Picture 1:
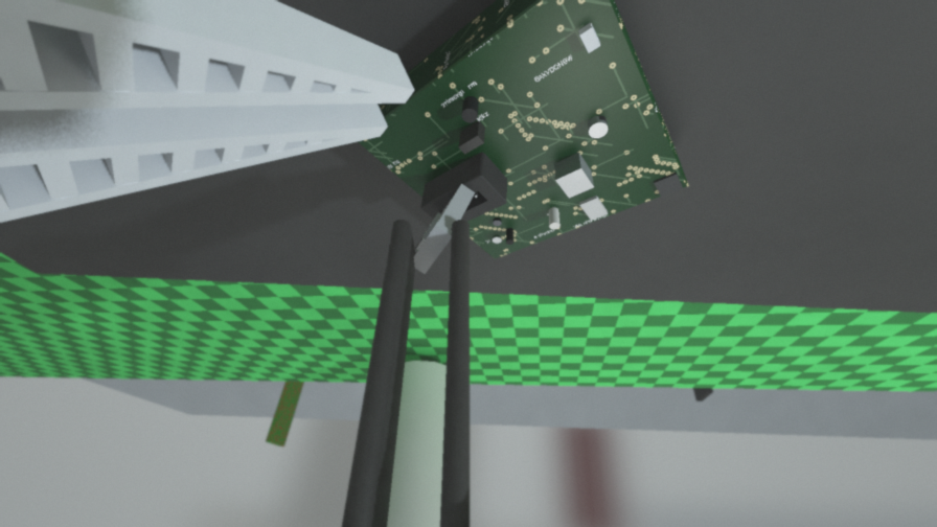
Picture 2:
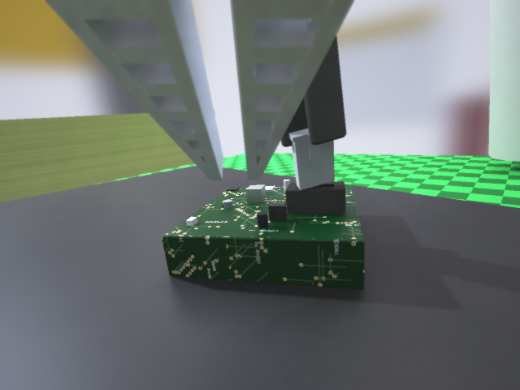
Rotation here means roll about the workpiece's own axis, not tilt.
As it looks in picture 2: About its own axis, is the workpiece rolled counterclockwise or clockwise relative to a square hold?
clockwise
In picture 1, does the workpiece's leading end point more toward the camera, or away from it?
away
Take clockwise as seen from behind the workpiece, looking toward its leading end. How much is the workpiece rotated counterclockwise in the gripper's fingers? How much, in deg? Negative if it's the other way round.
-30.6
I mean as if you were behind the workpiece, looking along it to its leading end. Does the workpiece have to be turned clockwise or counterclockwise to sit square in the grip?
counterclockwise
